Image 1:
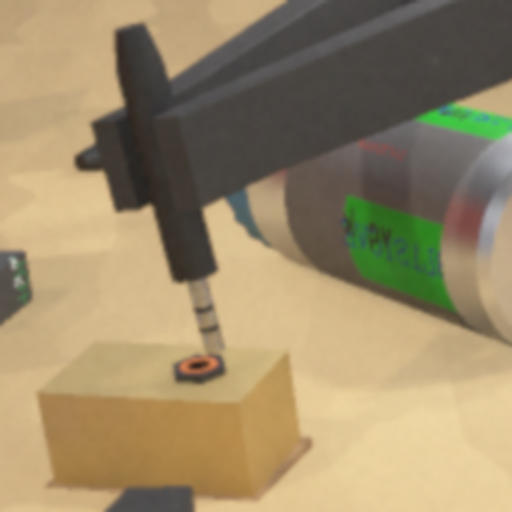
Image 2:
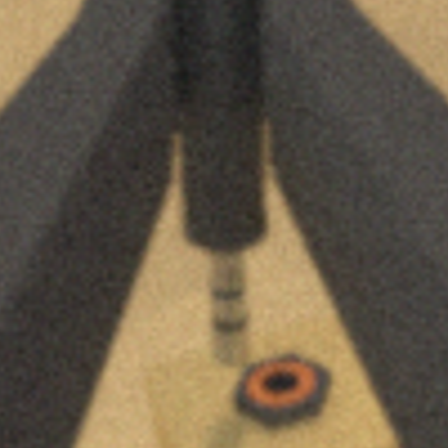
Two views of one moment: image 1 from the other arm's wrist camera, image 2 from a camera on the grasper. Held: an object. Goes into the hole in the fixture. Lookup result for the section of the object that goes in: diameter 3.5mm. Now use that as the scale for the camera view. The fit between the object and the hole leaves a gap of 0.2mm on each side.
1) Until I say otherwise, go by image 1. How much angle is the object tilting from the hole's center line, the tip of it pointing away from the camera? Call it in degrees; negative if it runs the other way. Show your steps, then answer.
If it were straight, the object would be seen about 67° from end-on
It's seen about 72° from end-on
Its back end leans 72 - 67 = 5° away from the camera, so its tip points towards the camera
Answer: -5

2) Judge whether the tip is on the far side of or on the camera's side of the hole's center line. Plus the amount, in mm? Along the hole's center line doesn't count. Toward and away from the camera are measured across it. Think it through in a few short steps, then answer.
Image 1: tip at (215, 352), hole at (198, 365)
Image 2: tip at (231, 360), hole at (281, 383)
Let g be the gap along the axis, d the offset away from image 1's camera, and s the offset to the right in image 1
s ≈ 3.1 mm
In image 1 it looks 1.6 mm out along the axis: 0.92 g + 0.39 d = 1.6
In image 2 it looks 2.7 mm out along the axis: 0.81 g - 0.46 d - 0.36 s = 2.7
Solving: g = 3.0 mm, d = -3.0 mm
Answer: Camera's side, 3.0 mm

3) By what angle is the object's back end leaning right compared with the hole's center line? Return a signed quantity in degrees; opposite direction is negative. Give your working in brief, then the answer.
Tip at (215, 352)
50 mm back along its center line: (138, 62)
If it were straight, that would be at (169, 61)
The difference has a component of 30.8 px left
At about 6.42 px/mm, that's 30.8 / 6.42 = 4.8 mm
Its back end leans asin(4.8 / 50) = 6° that way, so its tip points right
Answer: -6
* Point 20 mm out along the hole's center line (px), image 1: (180, 255)
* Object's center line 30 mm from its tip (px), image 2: (218, 73)
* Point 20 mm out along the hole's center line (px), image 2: (247, 199)
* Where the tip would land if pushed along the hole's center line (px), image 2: (236, 387)
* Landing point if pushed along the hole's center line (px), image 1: (218, 369)
